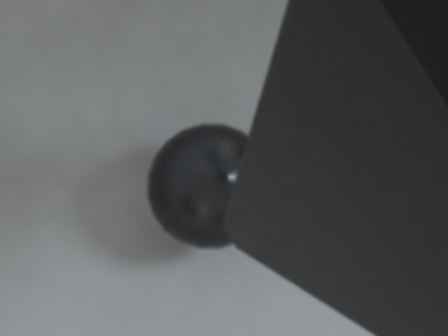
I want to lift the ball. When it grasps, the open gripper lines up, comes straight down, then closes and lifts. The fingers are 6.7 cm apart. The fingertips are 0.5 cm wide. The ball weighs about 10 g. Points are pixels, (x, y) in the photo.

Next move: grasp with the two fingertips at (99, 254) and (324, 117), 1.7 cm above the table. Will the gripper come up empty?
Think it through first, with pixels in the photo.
Way in: clear.
The fingers overlap it by 1.5 cm from their tips.
Width at the pads: 3.1 cm
Once gripped, the pads press on it about 5° from head-on.
Weight: about 10 g
Center of mass: (209, 186), 0.0 cm horizontally from the middle of where it's gripped
The pads can hold that.
Answer: No.
